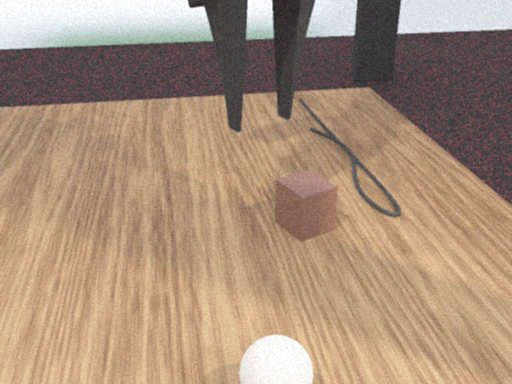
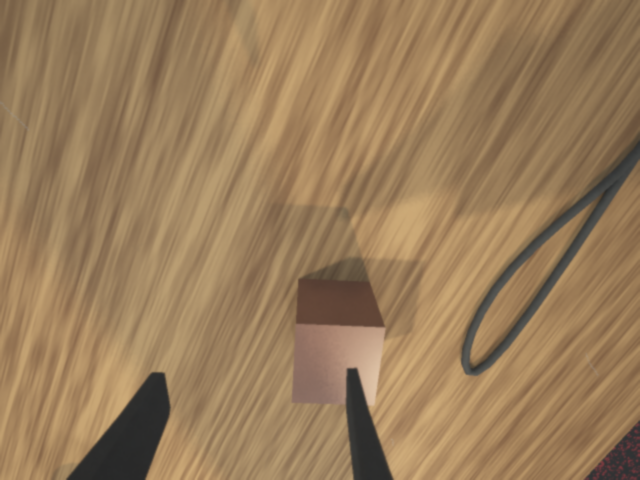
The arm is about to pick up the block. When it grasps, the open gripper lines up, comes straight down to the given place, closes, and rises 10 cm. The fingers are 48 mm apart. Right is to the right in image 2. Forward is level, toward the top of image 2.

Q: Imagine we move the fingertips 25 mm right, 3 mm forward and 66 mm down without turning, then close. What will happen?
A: The fingers miss it, and close on air.

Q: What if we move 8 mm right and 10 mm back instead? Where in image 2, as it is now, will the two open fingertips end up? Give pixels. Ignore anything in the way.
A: (202, 418) and (373, 414)

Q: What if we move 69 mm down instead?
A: (221, 279) and (331, 277)

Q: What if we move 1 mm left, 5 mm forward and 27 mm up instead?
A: (113, 467) and (354, 460)

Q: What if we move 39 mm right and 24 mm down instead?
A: (311, 336) and (455, 333)
